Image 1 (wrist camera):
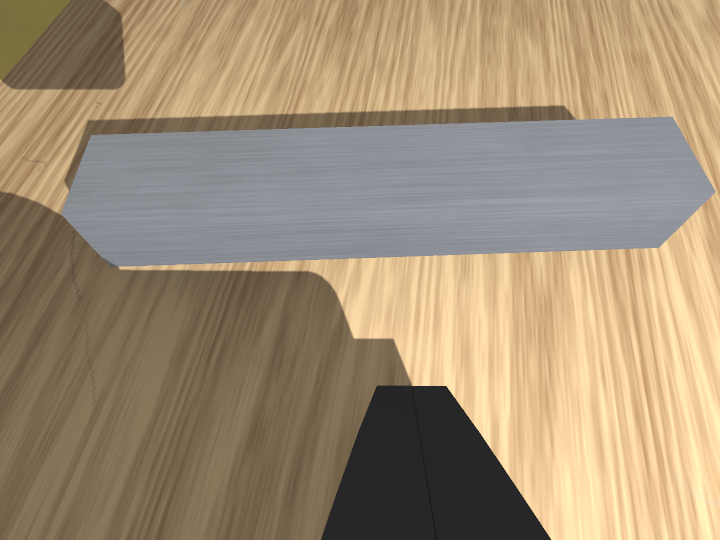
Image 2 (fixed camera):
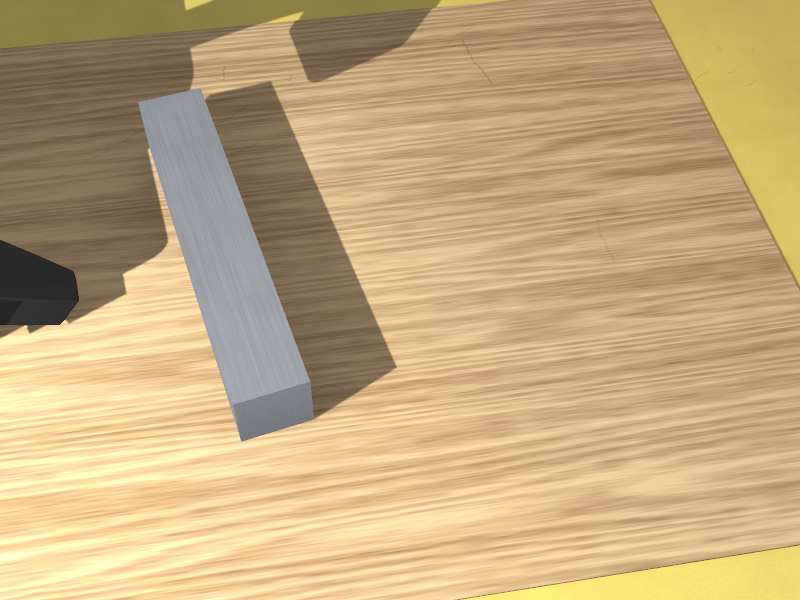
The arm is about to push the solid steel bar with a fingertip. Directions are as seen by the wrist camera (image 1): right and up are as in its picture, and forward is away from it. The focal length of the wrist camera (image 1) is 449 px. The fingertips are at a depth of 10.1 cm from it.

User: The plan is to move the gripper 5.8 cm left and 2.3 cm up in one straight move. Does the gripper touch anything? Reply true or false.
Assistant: false

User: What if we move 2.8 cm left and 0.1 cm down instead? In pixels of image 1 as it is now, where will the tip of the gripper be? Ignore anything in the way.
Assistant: [285, 414]
